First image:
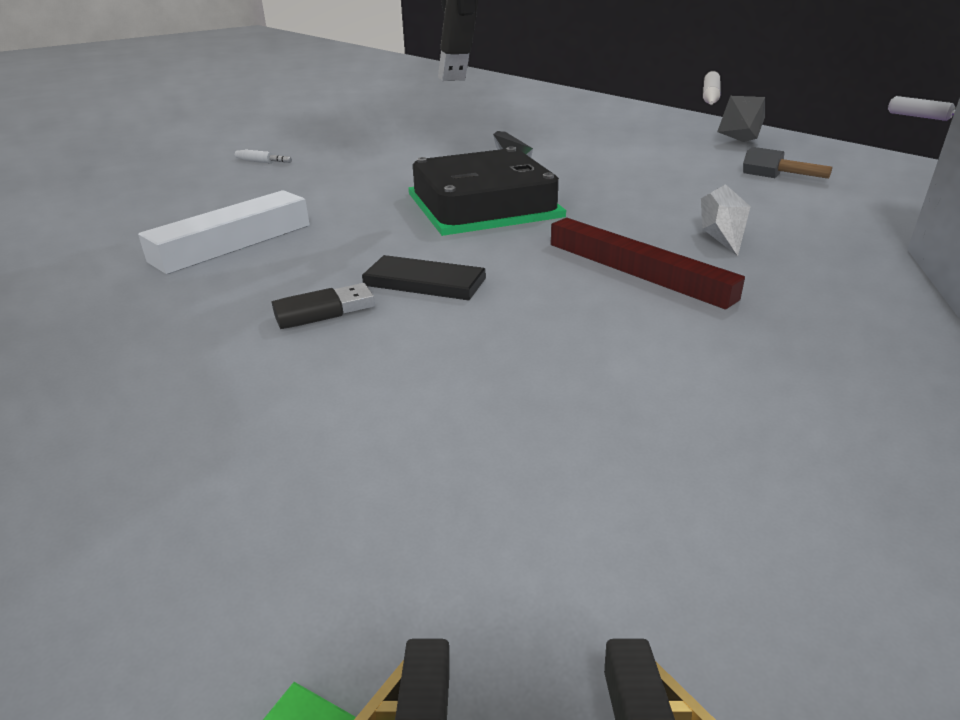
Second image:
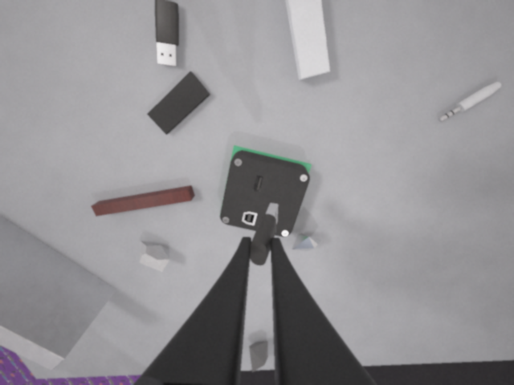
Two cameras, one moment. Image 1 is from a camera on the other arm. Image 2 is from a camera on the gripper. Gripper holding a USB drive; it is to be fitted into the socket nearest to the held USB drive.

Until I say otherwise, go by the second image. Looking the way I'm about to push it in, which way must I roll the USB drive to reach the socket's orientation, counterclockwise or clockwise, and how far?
Clockwise, 12°.
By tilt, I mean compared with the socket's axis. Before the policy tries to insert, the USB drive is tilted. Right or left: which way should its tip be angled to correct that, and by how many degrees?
Left, 13 degrees
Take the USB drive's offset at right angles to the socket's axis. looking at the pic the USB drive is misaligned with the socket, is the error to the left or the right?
to the right
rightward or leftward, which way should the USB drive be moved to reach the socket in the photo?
leftward
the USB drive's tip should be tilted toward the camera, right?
no
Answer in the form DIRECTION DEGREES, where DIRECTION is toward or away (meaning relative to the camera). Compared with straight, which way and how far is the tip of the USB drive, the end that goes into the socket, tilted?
toward 4
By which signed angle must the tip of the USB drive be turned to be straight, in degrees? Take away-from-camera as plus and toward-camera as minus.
+4°
